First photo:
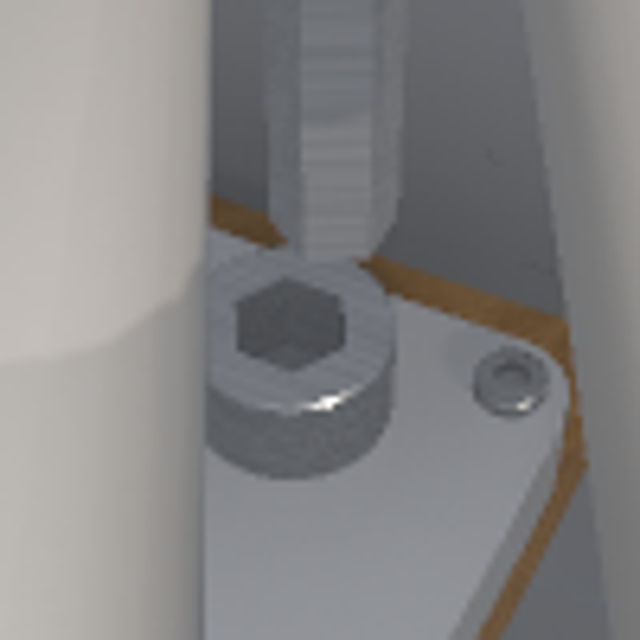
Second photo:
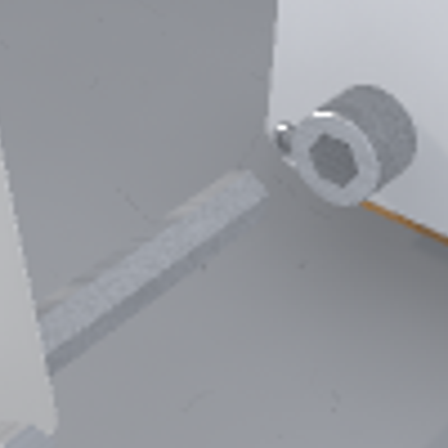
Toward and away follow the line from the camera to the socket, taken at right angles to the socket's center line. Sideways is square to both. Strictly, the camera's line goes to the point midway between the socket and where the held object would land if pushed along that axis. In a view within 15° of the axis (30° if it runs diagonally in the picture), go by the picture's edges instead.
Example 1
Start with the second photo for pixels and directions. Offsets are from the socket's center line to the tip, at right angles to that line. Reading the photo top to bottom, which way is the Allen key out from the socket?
Toward the top

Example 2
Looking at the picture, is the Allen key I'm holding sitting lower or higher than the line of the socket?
higher

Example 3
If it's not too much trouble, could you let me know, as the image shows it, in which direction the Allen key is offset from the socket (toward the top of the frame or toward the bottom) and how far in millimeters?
Toward the top of the frame, 4 mm

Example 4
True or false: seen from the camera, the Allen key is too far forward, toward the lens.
False
